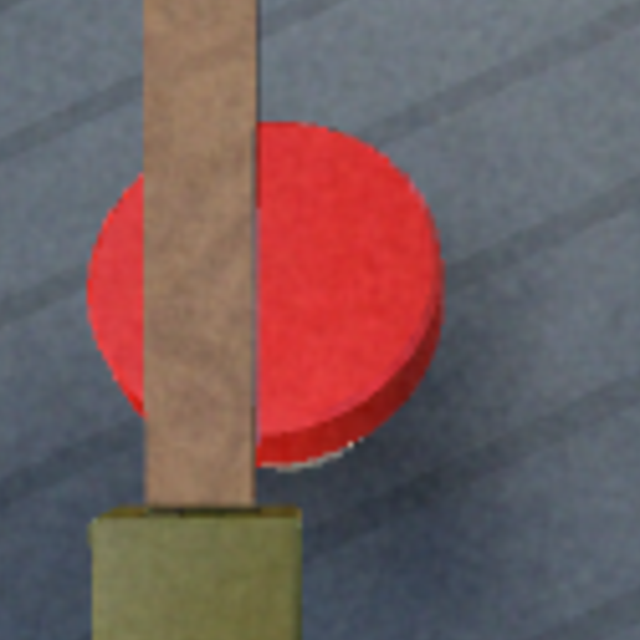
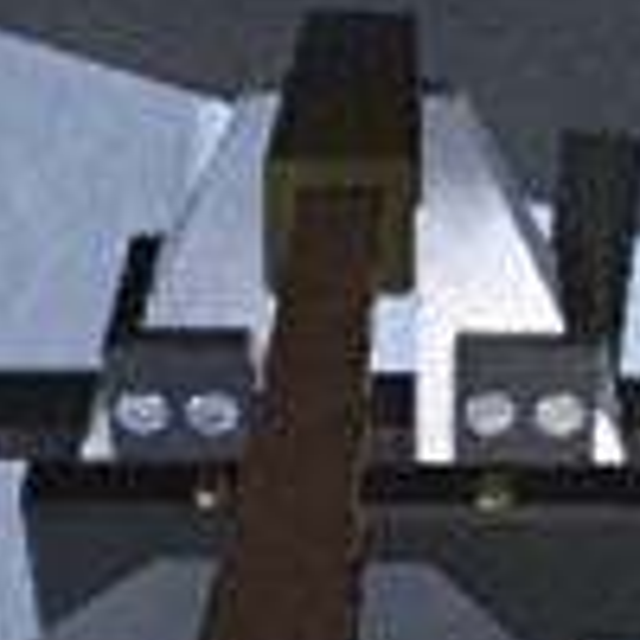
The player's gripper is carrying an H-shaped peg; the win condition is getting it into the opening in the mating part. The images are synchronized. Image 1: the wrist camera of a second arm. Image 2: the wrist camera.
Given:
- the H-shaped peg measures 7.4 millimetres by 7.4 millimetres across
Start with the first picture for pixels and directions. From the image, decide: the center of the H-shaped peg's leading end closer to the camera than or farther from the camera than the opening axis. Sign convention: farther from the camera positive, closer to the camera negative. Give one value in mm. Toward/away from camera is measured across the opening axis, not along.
0.0
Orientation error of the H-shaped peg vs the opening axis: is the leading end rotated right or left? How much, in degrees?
0.0 deg
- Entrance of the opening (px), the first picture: [203, 511]
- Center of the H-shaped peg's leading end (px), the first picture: [203, 501]
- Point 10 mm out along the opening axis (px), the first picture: [203, 369]
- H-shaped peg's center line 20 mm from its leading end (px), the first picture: [203, 214]
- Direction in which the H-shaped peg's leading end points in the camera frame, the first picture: [-0.01, 0.99, 0.13]
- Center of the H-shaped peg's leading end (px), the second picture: [338, 232]
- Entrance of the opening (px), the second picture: [338, 229]
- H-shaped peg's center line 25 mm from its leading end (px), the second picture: [322, 355]
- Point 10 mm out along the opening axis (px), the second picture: [333, 273]
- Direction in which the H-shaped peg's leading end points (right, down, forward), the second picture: [-0.01, -0.32, 0.95]
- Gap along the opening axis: 0.7 mm
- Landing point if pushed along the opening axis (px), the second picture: [338, 229]
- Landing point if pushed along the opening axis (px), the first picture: [203, 511]
